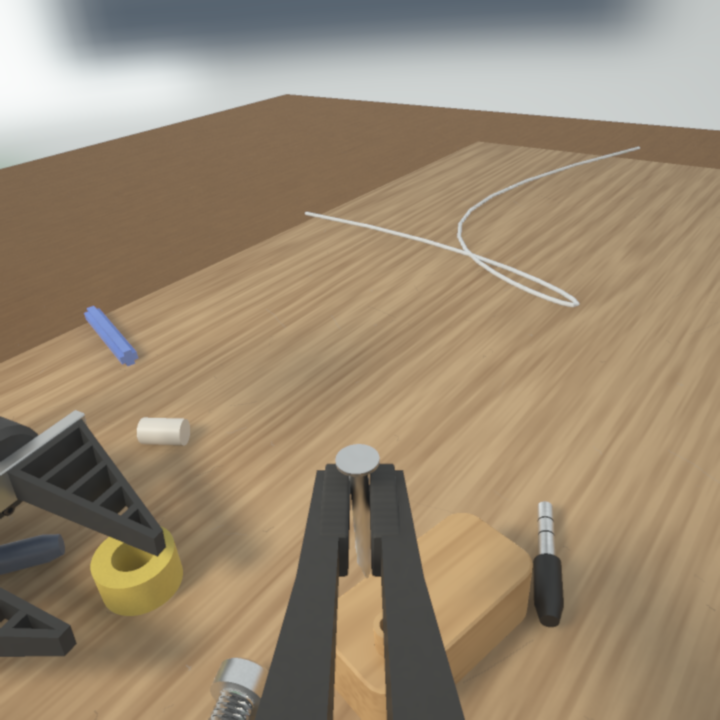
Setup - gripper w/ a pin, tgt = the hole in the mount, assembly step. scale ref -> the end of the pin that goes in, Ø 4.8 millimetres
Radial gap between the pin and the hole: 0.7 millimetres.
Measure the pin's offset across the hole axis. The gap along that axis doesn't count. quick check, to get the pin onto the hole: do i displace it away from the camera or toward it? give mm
away from the camera, 2.0 mm
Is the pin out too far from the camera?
No
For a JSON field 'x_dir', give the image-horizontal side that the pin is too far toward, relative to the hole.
left
